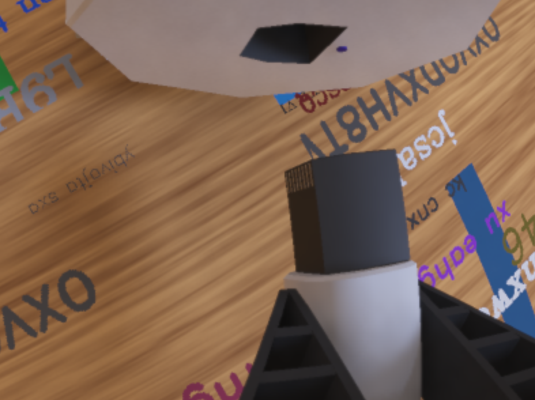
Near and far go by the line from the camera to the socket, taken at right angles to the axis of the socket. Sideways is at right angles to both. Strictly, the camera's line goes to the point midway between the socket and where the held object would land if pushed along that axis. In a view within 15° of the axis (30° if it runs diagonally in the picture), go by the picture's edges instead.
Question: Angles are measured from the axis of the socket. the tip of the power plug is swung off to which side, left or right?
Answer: left
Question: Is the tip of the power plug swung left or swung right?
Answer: It's swung left.
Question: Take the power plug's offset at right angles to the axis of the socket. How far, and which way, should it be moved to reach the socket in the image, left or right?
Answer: 6 mm left
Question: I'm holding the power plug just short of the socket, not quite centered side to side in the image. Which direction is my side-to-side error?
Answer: Rightward.
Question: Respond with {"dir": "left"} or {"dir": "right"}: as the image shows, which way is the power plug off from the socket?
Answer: {"dir": "right"}
